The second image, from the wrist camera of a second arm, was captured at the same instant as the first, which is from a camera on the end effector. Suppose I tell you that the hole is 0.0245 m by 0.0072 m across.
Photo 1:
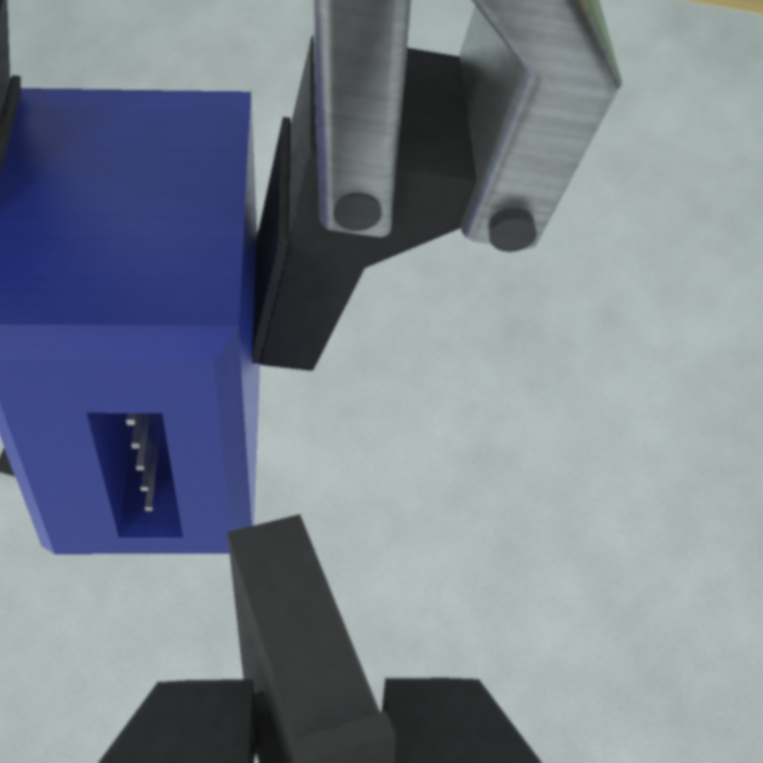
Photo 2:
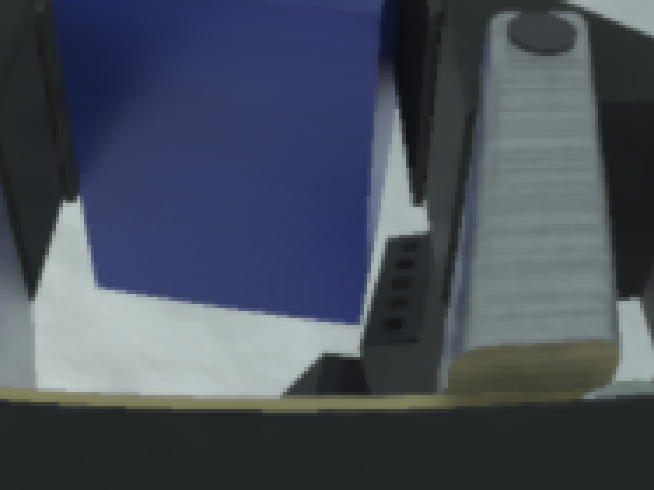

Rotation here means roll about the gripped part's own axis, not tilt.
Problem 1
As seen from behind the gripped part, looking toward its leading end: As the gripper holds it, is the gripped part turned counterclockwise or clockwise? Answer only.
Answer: counterclockwise

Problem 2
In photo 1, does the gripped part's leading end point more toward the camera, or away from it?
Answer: away

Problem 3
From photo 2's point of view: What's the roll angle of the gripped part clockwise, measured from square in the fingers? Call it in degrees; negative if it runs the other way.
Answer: 2
